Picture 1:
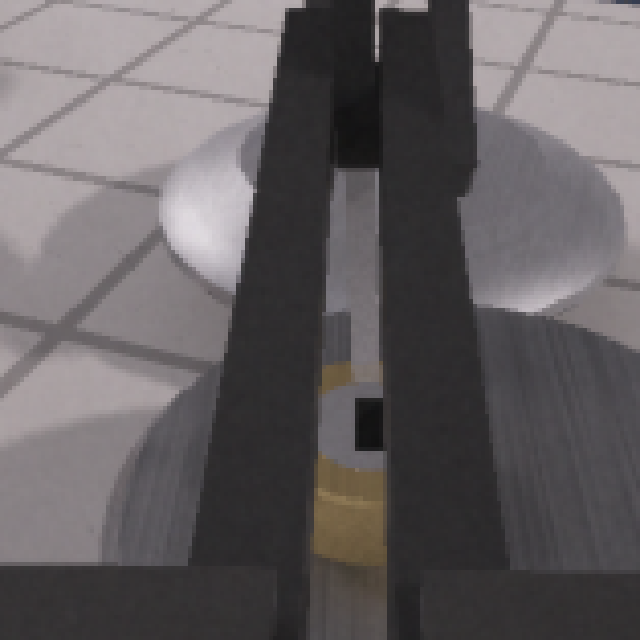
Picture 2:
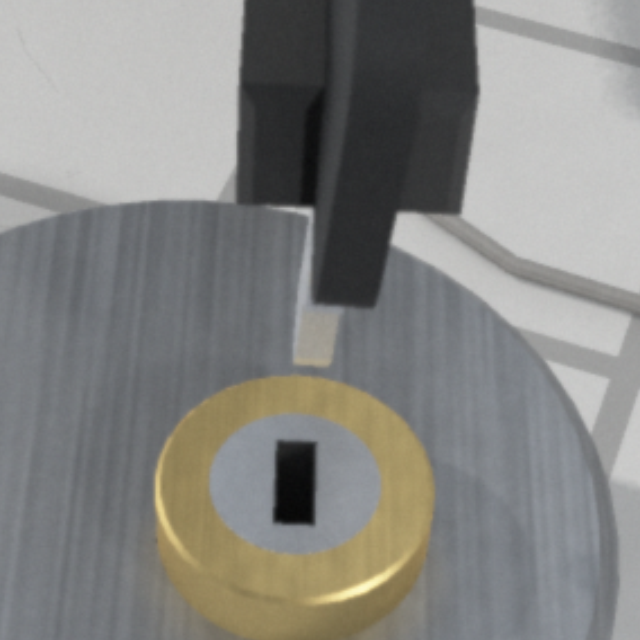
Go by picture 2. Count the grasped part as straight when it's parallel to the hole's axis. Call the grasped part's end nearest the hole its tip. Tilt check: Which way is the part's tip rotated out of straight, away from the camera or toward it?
The tip is rotated 7° away from the camera.
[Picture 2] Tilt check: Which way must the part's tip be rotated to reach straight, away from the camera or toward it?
The tip must be rotated 7° toward the camera.
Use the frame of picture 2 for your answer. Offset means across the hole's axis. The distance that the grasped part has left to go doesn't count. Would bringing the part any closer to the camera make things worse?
No
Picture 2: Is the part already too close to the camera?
No
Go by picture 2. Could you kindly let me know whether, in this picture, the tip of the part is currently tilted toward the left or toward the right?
The tip is tilted toward the left.
